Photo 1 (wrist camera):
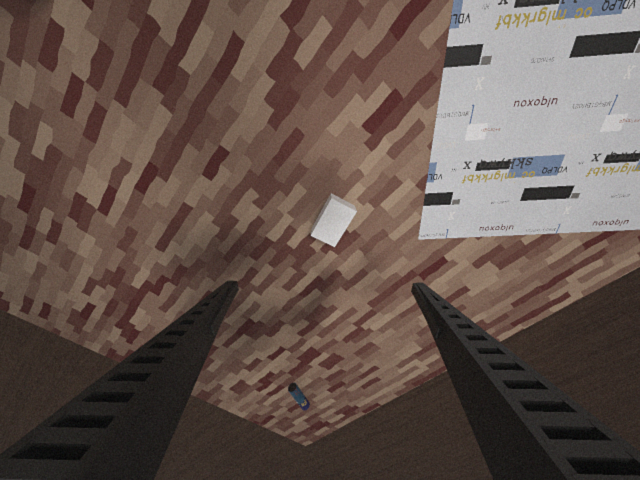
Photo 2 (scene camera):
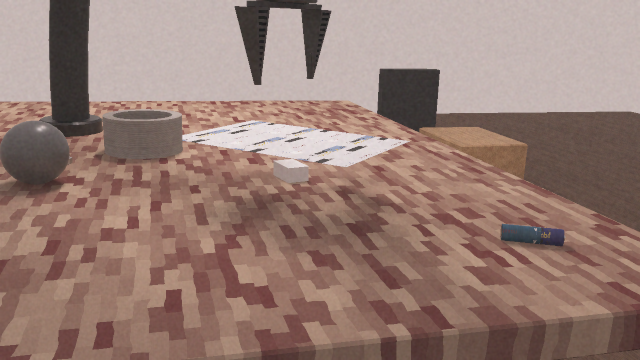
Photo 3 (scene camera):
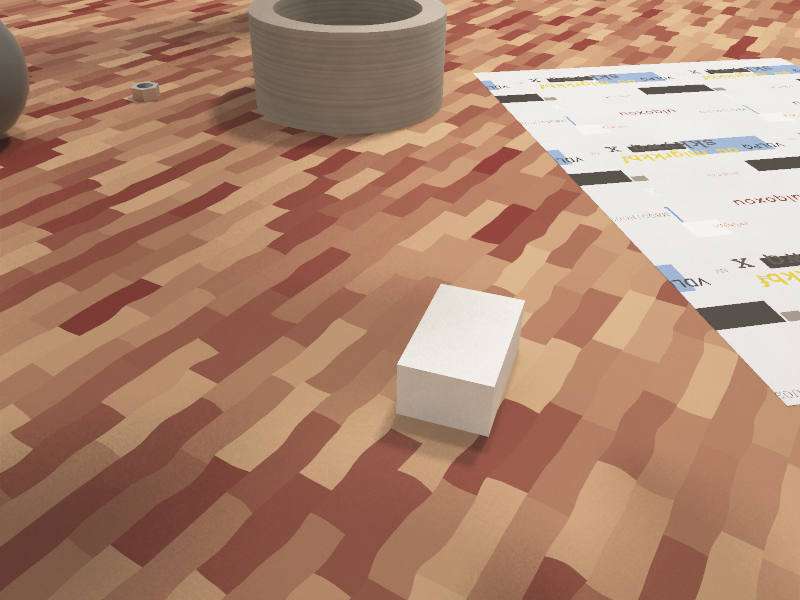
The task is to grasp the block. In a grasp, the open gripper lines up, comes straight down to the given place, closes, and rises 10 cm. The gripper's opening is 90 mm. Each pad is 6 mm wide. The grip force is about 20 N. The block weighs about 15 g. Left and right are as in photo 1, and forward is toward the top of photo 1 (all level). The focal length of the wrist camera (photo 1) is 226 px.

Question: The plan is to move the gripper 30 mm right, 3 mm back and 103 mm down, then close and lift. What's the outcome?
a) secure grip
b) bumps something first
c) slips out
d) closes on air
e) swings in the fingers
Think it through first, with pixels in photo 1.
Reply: Open fingertips: (309, 218) and (406, 218)
Their height above the table: 7 mm
Way in: clear.
The fingers overlap it by 10 mm from their tips.
Width at the pads: 27 mm
Once gripped, the pads press on it about 15° from head-on.
Weight: about 15 g
Center of mass: (332, 220), 1 mm horizontally from the middle of where it's gripped
The pads can hold that.
Answer: a
